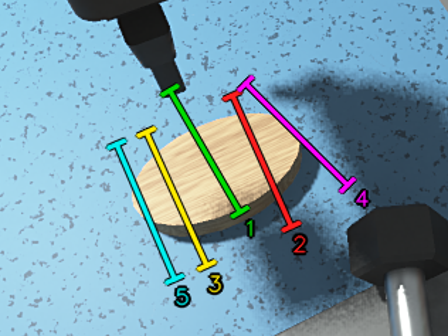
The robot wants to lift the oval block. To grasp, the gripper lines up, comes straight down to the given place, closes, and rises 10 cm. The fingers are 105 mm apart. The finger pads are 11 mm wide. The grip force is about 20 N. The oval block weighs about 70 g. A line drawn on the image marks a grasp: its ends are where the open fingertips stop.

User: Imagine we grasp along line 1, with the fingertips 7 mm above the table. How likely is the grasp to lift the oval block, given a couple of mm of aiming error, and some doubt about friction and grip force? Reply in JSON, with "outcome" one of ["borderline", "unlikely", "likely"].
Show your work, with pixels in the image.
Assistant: Open fingertips: [169, 90] and [240, 212]
Way in: a finger hits the oval block at [231, 207].
Answer: {"outcome": "unlikely"}
